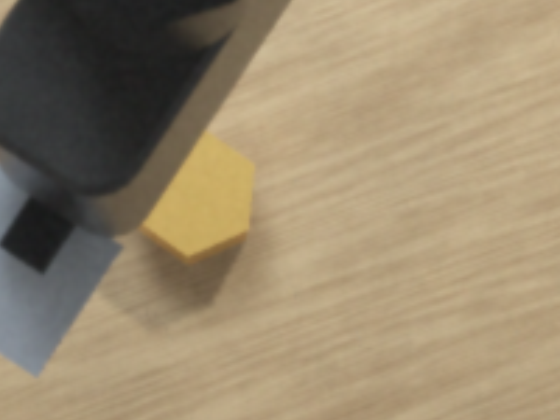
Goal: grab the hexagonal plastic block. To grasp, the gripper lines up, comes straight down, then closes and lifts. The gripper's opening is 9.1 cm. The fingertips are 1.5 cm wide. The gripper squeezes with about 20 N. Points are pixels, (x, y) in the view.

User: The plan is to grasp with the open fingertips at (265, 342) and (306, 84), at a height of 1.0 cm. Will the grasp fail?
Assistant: Yes.
